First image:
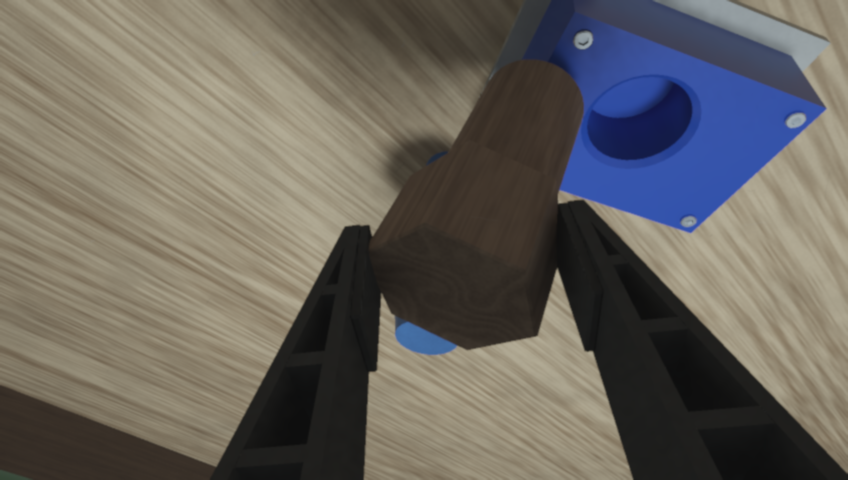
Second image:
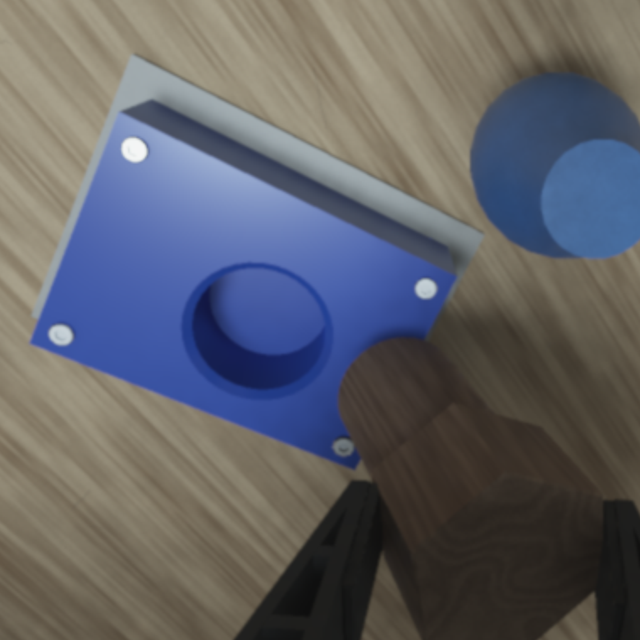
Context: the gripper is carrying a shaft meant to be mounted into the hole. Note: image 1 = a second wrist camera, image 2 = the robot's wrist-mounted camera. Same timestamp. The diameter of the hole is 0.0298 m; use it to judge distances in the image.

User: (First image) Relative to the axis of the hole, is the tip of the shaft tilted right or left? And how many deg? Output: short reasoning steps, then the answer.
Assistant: Tip at (532, 107)
50 mm back along its center line: (480, 224)
If it were straight, that would be at (535, 234)
The difference has a component of 51.8 px left
At about 4.41 px/mm, that's 51.8 / 4.41 = 11.7 mm
Its tail end leans asin(11.7 / 50) = 14° that way, so its tip points right
So: right, 14 degrees

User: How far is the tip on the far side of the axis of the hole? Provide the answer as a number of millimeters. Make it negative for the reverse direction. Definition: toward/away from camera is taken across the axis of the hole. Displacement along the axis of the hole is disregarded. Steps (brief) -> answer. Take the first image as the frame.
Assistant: The first image: tip at (532, 107), hole at (639, 125)
The second image: tip at (399, 394), hole at (258, 333)
Let g be the gap along the axis, d the offset away from the first image's camera, and s the offset to the right in the first image
s ≈ -28.7 mm
In the first image it looks -13.9 mm out along the axis: 0.61 g + 0.79 d + 0.11 s = -13.9
In the second image it looks 2.8 mm out along the axis: 0.35 g - 0.79 d + 0.5 s = 2.8
Solving: g = 6.7 mm, d = -18.8 mm
So: -18.8
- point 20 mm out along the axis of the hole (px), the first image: (650, 168)
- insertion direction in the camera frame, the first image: [0.12, -0.75, 0.65]
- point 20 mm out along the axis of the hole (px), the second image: (247, 365)
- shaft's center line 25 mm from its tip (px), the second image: (431, 443)
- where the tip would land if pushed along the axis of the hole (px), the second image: (398, 383)
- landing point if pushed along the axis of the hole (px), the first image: (531, 94)
